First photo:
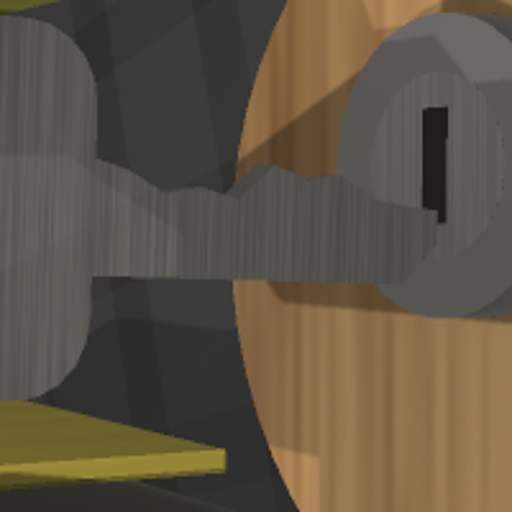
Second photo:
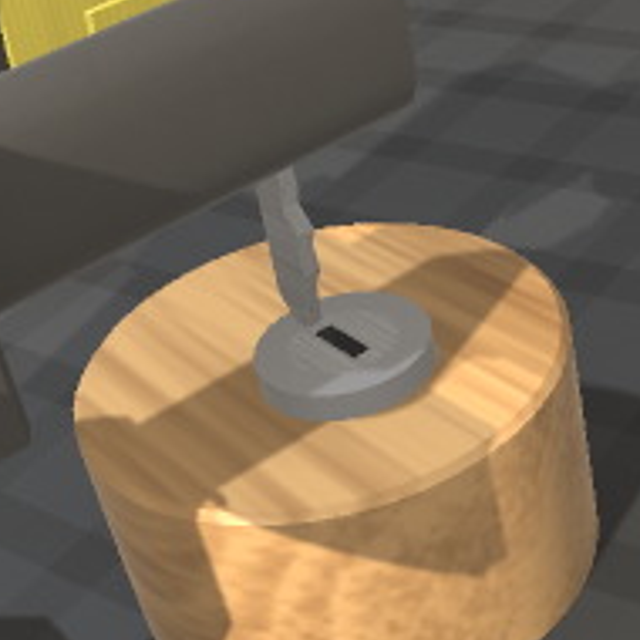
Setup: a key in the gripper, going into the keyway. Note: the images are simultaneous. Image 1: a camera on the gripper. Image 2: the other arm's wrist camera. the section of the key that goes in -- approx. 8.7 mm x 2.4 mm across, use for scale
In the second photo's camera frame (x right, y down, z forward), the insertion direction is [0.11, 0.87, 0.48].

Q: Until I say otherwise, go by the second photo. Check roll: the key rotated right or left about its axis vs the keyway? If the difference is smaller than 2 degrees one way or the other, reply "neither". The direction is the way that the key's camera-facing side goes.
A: neither
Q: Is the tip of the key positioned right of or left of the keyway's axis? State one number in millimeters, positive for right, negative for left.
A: -3.5
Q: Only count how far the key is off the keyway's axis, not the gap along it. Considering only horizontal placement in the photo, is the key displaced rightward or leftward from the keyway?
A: It's displaced leftward.
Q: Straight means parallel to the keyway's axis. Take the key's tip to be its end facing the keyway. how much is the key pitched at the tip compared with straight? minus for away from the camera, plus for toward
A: -2°
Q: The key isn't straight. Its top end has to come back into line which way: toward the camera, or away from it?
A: away
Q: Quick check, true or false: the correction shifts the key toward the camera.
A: True
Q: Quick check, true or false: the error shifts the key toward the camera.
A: False
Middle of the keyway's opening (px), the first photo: (434, 165)
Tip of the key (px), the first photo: (425, 227)
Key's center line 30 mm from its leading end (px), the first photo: (82, 212)
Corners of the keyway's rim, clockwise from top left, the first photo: (422, 108), (447, 106), (447, 224), (422, 223)
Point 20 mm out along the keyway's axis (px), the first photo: (219, 163)
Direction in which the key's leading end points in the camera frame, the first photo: [0.92, 0.04, 0.39]
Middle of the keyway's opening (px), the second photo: (341, 341)
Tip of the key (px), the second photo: (309, 320)
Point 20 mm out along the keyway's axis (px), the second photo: (310, 208)
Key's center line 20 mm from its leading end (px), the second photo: (281, 188)
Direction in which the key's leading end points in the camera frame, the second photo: [0.08, 0.86, 0.50]
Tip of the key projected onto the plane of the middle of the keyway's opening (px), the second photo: (312, 333)
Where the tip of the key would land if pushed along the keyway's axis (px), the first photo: (447, 227)
